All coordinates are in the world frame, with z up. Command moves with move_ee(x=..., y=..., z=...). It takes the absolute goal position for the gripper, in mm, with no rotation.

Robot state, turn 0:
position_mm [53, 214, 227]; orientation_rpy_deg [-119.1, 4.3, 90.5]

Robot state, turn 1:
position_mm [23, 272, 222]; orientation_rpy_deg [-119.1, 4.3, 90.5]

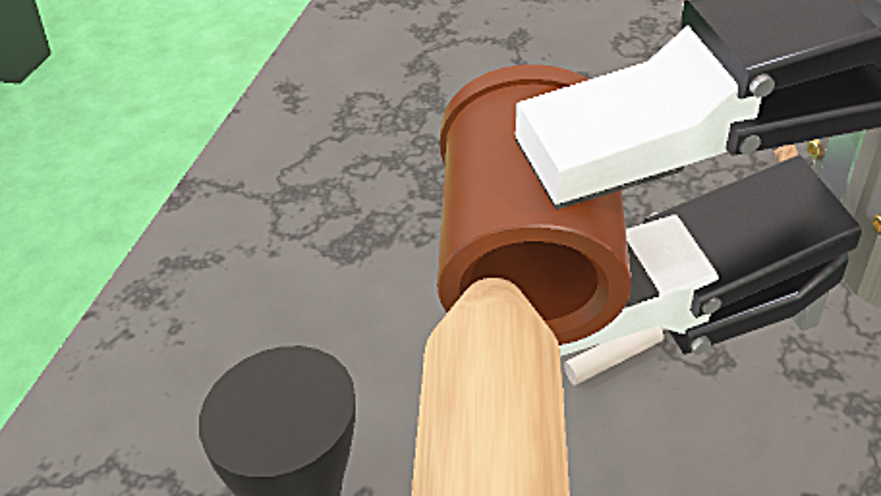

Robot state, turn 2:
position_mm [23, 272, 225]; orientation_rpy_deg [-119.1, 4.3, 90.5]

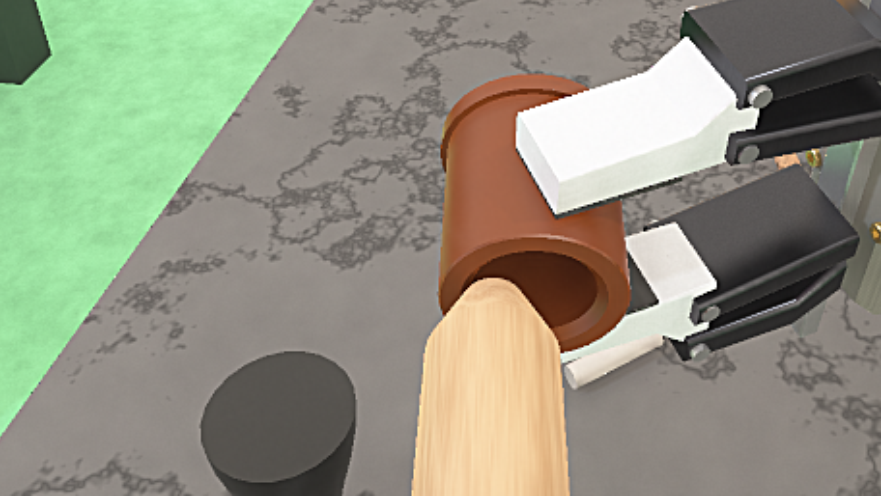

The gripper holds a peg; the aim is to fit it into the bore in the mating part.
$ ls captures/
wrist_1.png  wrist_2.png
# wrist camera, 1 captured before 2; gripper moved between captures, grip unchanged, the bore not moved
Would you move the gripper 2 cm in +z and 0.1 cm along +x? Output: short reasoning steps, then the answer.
Now at [23, 272, 225]
Move by [1, 0, 20]
x: 23 + 1 = 24
y: 272 + 0 = 272
z: 225 + 20 = 245
So: move_ee(x=24, y=272, z=245)
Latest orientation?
[-119.1, 4.3, 90.5]
